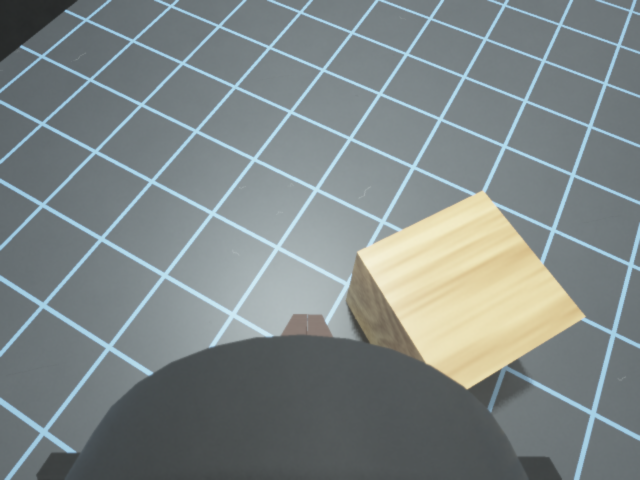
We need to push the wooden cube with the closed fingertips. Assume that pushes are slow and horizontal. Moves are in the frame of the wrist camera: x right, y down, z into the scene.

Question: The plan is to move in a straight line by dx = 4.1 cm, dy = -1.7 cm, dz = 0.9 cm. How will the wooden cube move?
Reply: It slides, and turns clockwise by about 20° (seen from above).

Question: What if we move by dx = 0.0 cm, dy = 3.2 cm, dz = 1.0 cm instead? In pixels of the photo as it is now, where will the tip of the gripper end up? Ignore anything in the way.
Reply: [308, 417]

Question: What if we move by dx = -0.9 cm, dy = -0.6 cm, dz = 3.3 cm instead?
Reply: [288, 298]
